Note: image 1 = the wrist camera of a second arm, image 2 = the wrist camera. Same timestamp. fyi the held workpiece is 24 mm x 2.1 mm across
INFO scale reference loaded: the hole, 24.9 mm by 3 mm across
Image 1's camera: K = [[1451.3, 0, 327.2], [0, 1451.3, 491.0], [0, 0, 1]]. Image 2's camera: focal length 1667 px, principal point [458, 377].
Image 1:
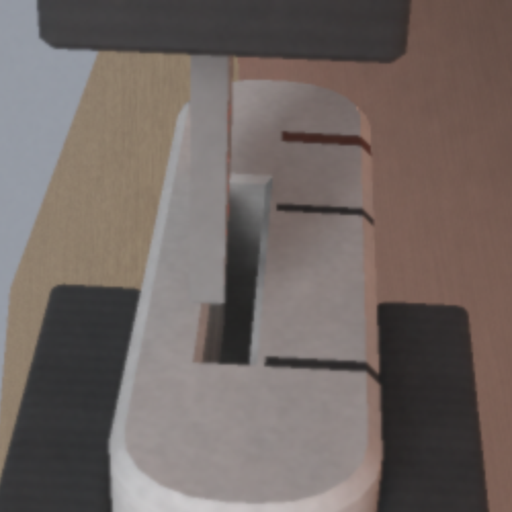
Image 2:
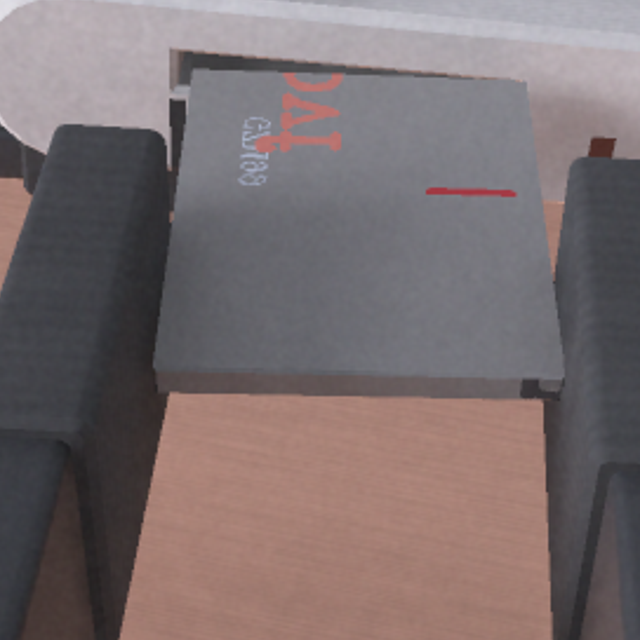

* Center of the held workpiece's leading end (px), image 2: [360, 85]
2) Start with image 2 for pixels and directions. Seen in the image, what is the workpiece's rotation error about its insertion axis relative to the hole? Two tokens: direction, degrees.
anticlockwise 2
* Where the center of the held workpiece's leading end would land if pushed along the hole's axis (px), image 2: [361, 68]
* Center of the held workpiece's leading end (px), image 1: [212, 219]
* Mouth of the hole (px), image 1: [236, 259]
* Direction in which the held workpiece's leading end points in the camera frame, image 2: [-0.04, -0.68, 0.73]
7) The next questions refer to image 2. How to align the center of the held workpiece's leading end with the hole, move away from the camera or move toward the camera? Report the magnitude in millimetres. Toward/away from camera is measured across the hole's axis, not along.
1.8 mm away
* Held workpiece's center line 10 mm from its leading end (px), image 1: [214, 75]
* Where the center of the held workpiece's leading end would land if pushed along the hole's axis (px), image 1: [212, 250]
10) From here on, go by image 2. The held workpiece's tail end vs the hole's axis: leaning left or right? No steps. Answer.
Right
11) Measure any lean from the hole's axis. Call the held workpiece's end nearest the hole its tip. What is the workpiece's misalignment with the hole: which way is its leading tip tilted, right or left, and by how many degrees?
Left, 2 degrees
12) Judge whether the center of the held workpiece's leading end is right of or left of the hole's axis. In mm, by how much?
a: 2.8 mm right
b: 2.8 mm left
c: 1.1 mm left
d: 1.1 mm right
d
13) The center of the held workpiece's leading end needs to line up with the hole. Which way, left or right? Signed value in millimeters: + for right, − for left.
-1.1
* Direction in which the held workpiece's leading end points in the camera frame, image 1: [-0.06, 0.81, 0.59]
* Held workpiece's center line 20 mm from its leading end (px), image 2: [360, 257]
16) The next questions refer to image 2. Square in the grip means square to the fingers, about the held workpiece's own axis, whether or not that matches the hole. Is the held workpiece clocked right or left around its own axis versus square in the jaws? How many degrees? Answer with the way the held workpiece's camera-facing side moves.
0°
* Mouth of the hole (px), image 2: [345, 86]
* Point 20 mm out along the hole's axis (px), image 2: [330, 253]
